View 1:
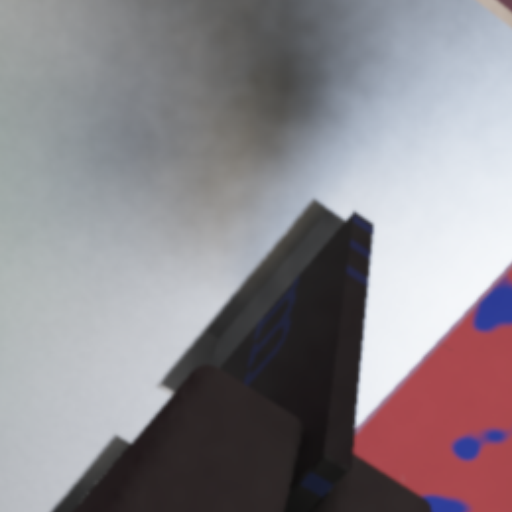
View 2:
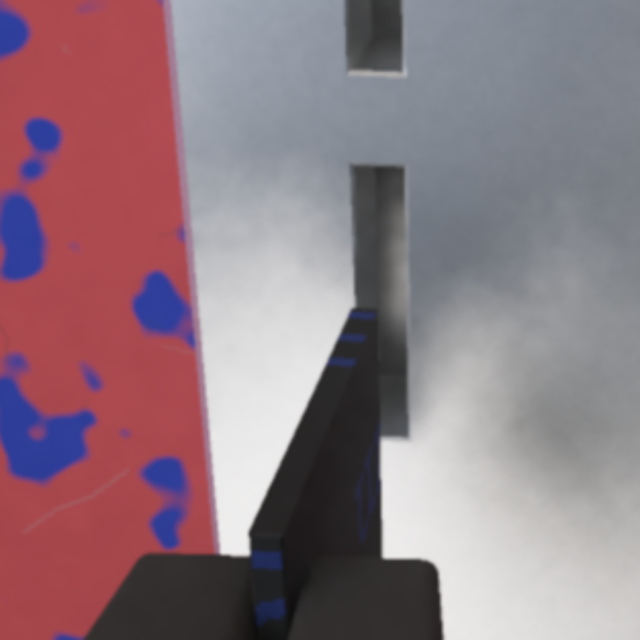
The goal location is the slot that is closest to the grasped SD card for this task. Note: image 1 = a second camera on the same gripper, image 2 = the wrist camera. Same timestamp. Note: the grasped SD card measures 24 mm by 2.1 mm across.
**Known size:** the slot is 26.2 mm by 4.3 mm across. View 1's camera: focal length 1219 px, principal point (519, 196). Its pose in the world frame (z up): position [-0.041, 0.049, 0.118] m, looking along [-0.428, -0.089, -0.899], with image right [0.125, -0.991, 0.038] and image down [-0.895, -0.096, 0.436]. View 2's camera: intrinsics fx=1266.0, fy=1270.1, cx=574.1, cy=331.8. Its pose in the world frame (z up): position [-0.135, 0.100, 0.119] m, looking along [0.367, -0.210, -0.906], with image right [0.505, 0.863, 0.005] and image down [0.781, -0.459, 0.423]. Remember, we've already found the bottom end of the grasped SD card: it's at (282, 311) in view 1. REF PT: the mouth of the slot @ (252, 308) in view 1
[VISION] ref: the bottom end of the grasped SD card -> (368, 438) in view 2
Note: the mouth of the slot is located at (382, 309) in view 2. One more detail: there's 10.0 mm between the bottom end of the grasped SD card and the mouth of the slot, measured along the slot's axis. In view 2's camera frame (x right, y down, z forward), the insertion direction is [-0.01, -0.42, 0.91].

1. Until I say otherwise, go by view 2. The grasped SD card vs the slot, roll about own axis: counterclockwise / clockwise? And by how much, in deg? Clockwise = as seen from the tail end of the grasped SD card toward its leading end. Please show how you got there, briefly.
Across its leading end, its midline runs from (356, 438) to (381, 439)
Matched to the slot, that would run from (356, 438) to (381, 439)
So it's rolled about 0°
So: 0°
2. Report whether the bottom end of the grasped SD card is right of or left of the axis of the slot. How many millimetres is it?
right, 2.1 mm
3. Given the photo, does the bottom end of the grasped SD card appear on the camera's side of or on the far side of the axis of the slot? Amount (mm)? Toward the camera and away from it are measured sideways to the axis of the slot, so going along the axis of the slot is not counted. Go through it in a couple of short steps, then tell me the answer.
View 2: leading end at (368, 438), slot at (382, 309)
View 1: leading end at (282, 311), slot at (252, 308)
Let g be the gap along the axis, d the offset away from view 2's camera, and s the offset to the right in view 2
s ≈ 2.1 mm
In view 2 it looks 10.6 mm out along the axis: 0.43 g + 0.9 d - 0.02 s = 10.6
In view 1 it looks -0.4 mm out along the axis: 0.54 g - 0.68 d - 0.5 s = -0.4
Solving: g = 10.0 mm, d = 7.0 mm
So: far side, 7.0 mm
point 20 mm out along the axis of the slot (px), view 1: (213, 435)
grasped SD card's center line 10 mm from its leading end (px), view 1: (268, 378)
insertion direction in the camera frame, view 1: [-0.04, -0.44, 0.90]
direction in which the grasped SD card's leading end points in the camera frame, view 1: [-0.06, -0.46, 0.89]
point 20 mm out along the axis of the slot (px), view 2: (346, 419)
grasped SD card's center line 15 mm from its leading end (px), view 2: (332, 540)
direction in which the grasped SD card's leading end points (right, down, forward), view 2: [0.03, -0.42, 0.91]
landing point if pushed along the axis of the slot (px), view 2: (384, 383)
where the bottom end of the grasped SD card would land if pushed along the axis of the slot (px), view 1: (296, 256)
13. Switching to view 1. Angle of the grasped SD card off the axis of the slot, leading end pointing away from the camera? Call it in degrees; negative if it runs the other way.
-1
